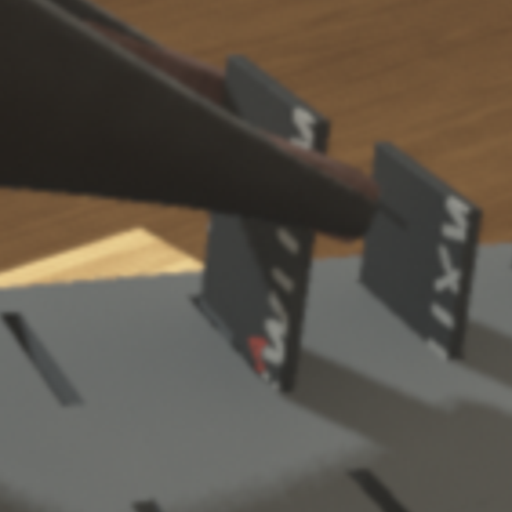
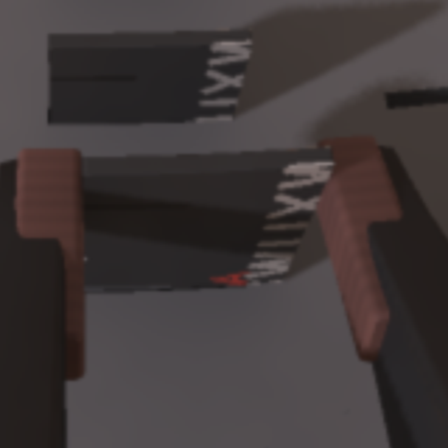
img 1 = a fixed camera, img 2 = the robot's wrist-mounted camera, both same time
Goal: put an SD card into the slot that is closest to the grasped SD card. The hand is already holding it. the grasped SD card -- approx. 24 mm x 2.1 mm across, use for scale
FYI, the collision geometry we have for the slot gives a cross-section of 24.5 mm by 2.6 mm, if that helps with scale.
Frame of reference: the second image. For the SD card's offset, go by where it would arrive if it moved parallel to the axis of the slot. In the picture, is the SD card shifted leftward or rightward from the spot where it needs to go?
It's shifted rightward.
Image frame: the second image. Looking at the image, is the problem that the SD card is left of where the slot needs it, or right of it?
It's right of it.
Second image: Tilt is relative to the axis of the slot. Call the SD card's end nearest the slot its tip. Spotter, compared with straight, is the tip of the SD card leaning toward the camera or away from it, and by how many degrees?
Toward the camera, 2°
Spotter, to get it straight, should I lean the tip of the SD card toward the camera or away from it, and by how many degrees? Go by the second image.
Away from the camera, 2°
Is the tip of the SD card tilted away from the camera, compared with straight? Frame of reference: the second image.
No
